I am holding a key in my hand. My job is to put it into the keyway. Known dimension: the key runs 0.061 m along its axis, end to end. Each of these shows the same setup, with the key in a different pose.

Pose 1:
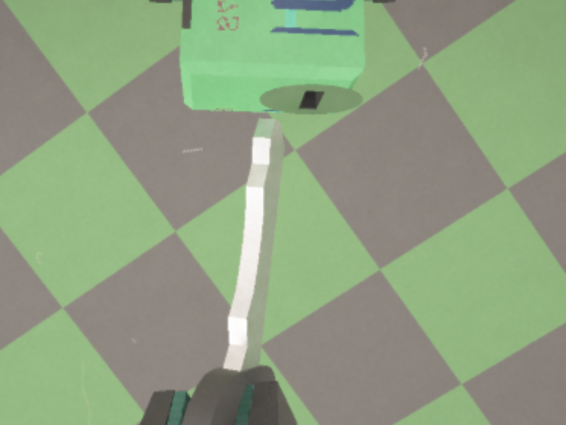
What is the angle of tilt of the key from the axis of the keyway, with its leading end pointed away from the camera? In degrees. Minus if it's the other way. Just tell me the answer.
-4
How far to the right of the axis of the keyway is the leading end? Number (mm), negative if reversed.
-6
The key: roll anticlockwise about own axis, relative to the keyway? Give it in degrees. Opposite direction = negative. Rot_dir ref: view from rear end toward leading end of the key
22

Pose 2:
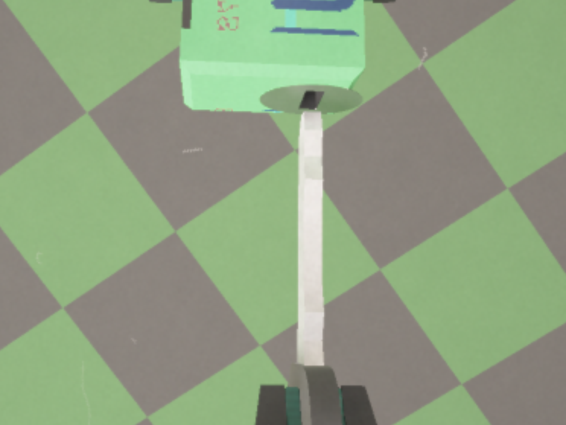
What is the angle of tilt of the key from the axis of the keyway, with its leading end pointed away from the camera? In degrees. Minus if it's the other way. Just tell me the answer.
0
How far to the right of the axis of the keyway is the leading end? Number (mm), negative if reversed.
0
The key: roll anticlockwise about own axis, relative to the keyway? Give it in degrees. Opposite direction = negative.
0

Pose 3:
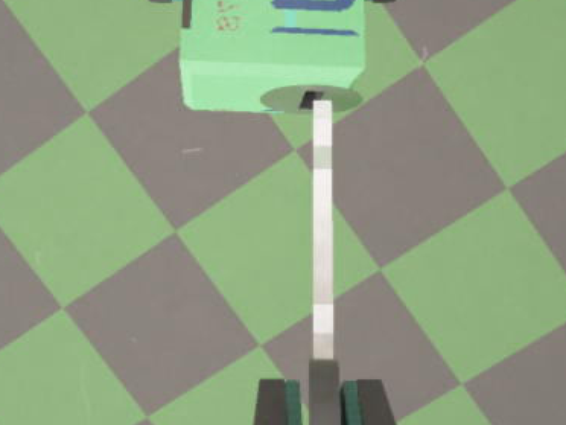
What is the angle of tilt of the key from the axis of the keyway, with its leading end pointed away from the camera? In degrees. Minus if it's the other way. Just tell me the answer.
0
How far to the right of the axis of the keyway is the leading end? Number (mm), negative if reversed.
2
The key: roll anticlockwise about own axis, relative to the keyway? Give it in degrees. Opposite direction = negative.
8
